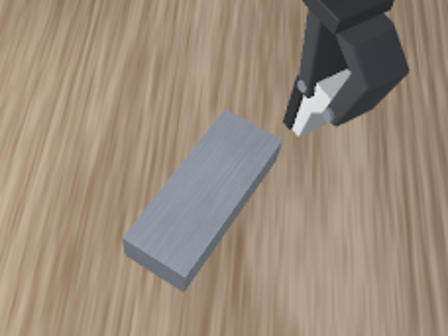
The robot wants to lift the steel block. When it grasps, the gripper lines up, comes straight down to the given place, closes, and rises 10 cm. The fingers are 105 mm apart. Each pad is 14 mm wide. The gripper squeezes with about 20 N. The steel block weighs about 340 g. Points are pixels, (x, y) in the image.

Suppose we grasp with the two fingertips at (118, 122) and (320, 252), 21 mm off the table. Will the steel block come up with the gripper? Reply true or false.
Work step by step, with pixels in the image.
Way in: clear.
Between the pads: nothing. They close 4 mm short of it.
Answer: false
